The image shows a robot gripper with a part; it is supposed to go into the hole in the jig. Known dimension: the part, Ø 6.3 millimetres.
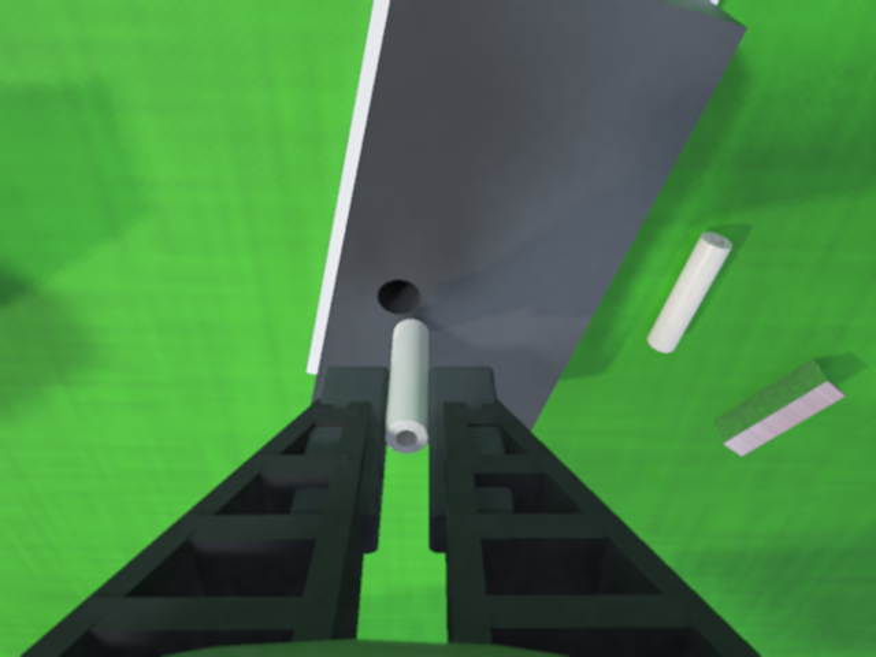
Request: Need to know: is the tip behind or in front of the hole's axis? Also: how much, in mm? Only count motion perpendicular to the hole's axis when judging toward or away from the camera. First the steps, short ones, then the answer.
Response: Tip at [411, 334], hole at [399, 297]
Gap along the axis ≈ 3.3 mm
Pushed straight in, it lands at [411, 322]
Its miss has a component of 24.7 px away from the viewer
Scale that way ≈ 4.33 px/mm
Offset = 24.7 / 4.33 = 5.7 mm
Answer: Behind, 5.7 mm
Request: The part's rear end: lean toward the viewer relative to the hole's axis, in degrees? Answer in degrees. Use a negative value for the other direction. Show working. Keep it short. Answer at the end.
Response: If it were straight, the part would be seen about 40° from end-on
It's seen about 32° from end-on
Its rear end leans 40 - 32 = 8° toward the viewer, so its tip points away from the viewer
Answer: 8
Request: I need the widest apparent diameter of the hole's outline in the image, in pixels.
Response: 44 px
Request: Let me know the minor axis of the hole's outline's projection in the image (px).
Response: 35 px
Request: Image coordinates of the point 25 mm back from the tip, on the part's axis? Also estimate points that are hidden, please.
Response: [407, 424]
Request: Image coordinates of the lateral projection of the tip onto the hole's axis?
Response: [398, 308]
